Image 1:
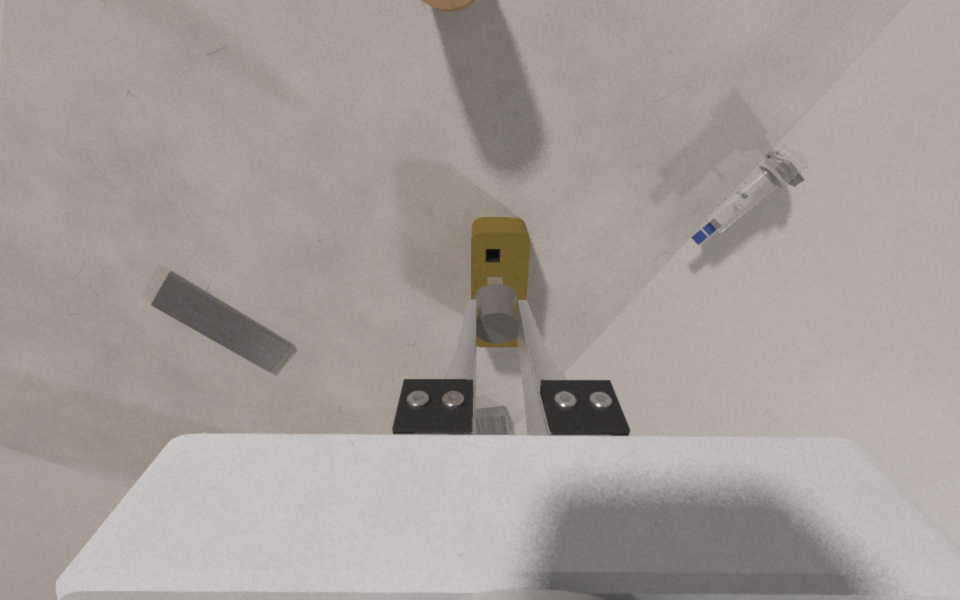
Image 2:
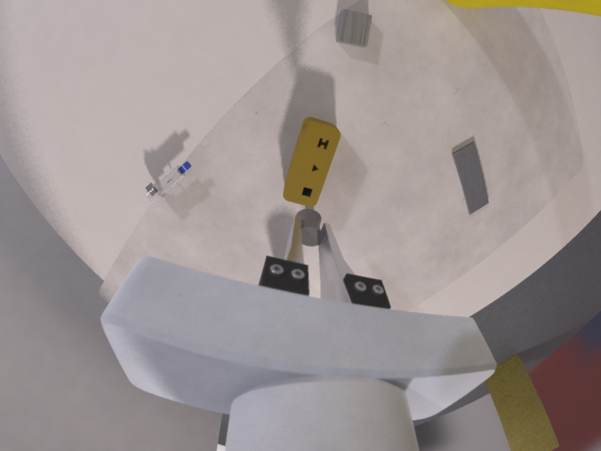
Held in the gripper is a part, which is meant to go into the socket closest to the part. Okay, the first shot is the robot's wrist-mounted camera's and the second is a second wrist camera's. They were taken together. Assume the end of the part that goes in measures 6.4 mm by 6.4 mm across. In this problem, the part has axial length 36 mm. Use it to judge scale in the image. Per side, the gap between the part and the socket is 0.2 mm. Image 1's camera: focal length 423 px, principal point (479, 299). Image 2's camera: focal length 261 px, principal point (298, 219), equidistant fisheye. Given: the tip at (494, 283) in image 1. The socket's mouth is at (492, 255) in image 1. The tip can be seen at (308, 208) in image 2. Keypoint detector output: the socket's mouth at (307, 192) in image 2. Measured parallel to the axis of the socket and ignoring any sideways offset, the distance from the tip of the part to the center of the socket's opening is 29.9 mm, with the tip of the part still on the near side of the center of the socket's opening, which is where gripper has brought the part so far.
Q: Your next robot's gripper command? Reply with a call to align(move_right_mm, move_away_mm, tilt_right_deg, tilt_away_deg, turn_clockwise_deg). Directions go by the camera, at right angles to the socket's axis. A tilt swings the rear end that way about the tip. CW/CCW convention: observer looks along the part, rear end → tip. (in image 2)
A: align(0.0, 0.0, 0, 0, 0)
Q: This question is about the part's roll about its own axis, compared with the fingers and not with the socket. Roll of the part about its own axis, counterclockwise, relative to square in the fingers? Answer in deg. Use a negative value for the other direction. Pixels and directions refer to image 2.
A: 0
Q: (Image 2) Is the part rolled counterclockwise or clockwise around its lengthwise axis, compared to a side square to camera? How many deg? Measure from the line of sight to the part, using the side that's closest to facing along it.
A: Can't tell exactly from this view: somewhere between 47° clockwise and 14° clockwise. I'd look again from closer, or from another side.
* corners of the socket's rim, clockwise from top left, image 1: (486, 249), (499, 249), (499, 262), (486, 262)
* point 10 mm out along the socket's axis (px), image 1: (493, 264)
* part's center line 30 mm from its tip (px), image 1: (497, 319)
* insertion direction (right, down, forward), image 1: [0.00, -0.50, 0.87]
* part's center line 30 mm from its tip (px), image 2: (309, 231)
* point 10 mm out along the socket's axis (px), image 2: (307, 197)
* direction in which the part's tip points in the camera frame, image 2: [0.00, -0.50, 0.87]
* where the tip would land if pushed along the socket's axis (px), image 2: (307, 192)
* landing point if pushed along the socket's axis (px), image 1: (492, 255)
